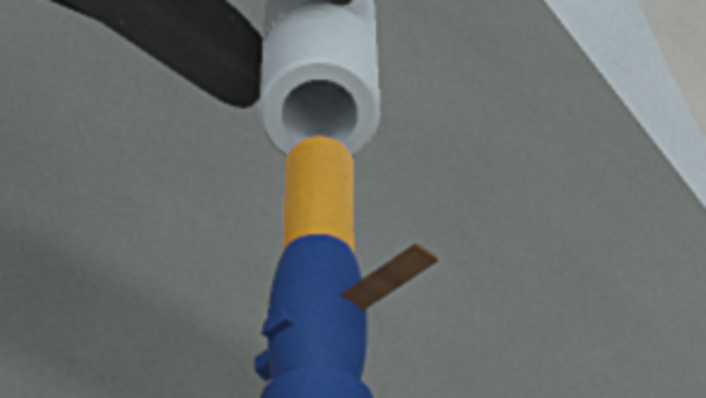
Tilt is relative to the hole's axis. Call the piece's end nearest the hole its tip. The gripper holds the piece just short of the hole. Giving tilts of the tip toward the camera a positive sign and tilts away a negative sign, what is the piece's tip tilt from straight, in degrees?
+18°

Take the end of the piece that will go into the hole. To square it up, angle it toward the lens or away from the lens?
Away from the lens

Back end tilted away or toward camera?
away

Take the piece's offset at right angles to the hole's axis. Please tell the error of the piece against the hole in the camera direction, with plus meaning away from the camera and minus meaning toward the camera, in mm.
+2 mm
